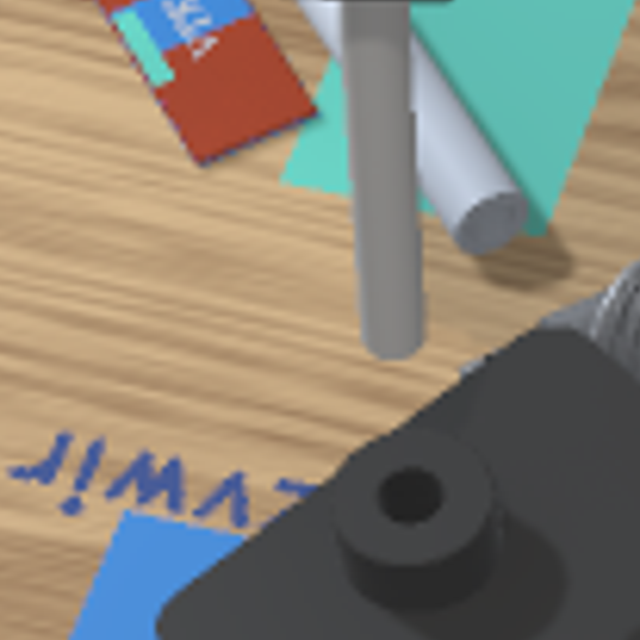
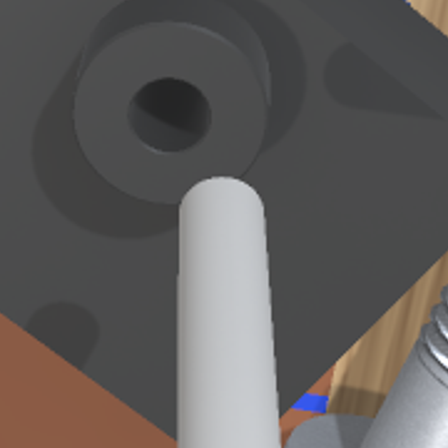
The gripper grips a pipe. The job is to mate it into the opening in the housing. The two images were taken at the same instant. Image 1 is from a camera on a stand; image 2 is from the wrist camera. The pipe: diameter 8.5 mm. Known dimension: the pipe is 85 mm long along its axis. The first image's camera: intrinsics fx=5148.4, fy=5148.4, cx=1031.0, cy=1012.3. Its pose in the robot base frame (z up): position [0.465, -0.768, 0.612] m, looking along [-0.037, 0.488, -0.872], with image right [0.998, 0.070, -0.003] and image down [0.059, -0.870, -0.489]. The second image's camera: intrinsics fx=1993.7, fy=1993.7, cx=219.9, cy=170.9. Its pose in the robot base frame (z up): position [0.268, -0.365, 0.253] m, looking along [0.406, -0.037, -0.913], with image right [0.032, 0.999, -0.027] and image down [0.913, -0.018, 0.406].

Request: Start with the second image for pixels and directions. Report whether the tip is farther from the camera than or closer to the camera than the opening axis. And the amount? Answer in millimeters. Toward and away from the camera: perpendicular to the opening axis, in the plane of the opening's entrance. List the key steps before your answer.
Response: The second image: tip at [221, 214], opening at [169, 116]
The first image: tip at [393, 335], opening at [411, 495]
Let g be the gap along the axis, d the offset away from the second image's camera, and s the offset to the right in the second image
s ≈ 6.5 mm
In the second image it looks 9.0 mm out along the axis: 0.38 g + 0.92 d - 0.03 s = 9.0
In the first image it looks 20.7 mm out along the axis: 0.58 g - 0.32 d + 0.75 s = 20.7
Solving: g = 26.7 mm, d = -1.0 mm
So: 1.0 mm closer
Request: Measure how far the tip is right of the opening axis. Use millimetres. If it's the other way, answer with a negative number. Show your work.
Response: Tip at [221, 214], opening at [169, 116]
Gap along the axis ≈ 26.7 mm
Pushed straight in, it lands at [227, 113]
Its miss has a component of 57.6 px right
Scale that way ≈ 8.94 px/mm
Offset = 57.6 / 8.94 = 6.4 mm
So: 6.4
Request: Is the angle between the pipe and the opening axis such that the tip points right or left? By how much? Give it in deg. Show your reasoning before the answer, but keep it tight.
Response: Tip at [221, 214]
30 mm back along its center line: [227, 383]
If it were straight, that would be at [212, 363]
The difference has a component of 16.6 px right
At about 11.61 px/mm, that's 16.6 / 11.61 = 1.4 mm
Its back end leans asin(1.4 / 30) = 3° that way, so its tip points left
So: 3° left
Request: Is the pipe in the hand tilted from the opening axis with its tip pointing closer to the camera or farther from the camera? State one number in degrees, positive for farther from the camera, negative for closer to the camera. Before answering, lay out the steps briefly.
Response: If it were straight, the pipe would be seen about 25° from end-on
It's seen about 29° from end-on
Its back end leans 29 - 25 = 4° farther from the camera, so its tip points closer to the camera
So: -4
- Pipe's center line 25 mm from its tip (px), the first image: [385, 209]
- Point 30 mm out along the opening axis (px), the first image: [386, 360]
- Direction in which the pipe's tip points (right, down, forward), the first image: [-0.07, 0.52, 0.85]
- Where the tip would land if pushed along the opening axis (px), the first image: [415, 455]
